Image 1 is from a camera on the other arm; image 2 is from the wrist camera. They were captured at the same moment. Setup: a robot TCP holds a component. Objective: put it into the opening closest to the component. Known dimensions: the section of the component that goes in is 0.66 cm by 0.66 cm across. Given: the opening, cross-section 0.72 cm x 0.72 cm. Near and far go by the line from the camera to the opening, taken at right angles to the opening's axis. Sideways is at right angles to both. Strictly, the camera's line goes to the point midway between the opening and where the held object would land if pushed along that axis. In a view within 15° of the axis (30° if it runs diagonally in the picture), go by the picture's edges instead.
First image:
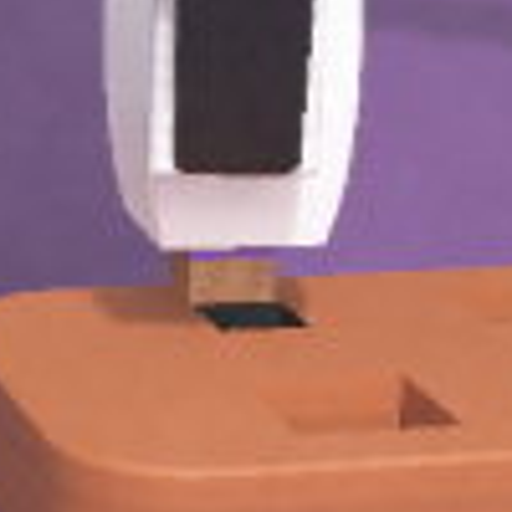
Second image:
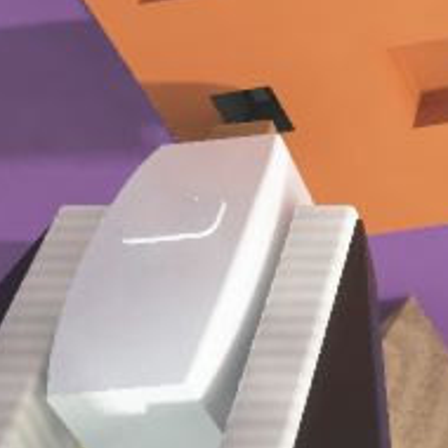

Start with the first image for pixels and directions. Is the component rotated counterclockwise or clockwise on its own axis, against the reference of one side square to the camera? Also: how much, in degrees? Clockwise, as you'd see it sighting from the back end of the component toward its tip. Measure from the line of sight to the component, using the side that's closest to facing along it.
Can't tell exactly from this view: somewhere between 10.0 degrees clockwise and 18.0 degrees counterclockwise. I'd look again from closer, or from another side.
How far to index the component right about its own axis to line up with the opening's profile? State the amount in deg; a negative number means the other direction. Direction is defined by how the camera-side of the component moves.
4.0
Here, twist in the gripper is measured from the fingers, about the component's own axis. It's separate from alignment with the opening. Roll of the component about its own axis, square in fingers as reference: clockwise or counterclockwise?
Counterclockwise
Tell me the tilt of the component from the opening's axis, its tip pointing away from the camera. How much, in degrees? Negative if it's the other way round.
0.0
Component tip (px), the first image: (220, 291)
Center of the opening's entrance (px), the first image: (251, 316)
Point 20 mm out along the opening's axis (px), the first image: (260, 62)
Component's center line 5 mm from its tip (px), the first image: (223, 228)
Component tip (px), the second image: (253, 142)
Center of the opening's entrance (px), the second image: (252, 113)
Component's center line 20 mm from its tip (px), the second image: (195, 297)
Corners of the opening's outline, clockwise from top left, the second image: (208, 95), (269, 85), (296, 130), (236, 140)
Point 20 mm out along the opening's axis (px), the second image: (194, 264)
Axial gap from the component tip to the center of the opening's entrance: 0.2 cm
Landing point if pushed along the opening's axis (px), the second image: (259, 128)
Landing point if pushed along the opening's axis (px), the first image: (219, 316)
